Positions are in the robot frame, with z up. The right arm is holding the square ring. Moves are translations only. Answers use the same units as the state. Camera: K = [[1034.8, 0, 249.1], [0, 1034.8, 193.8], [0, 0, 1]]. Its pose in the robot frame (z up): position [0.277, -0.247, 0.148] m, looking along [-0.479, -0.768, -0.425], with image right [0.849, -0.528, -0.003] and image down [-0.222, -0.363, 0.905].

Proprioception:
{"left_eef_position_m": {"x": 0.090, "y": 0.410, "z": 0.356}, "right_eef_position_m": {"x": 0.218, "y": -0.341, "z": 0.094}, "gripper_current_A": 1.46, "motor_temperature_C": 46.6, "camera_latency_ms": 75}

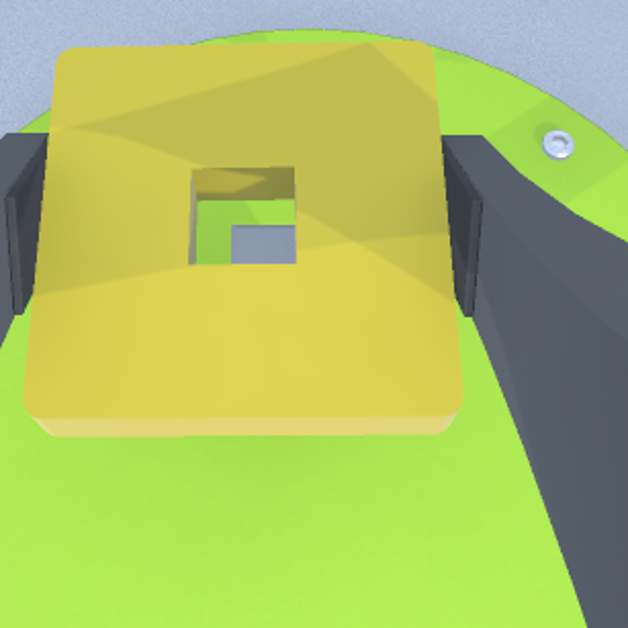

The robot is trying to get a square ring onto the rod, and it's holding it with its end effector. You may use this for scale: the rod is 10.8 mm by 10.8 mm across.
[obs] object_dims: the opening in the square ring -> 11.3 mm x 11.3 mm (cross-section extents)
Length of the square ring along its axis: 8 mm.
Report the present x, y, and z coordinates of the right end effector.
{"x": 0.218, "y": -0.341, "z": 0.094}
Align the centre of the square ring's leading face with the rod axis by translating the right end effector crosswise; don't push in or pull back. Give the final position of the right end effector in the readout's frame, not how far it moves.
{"x": 0.221, "y": -0.343, "z": 0.095}
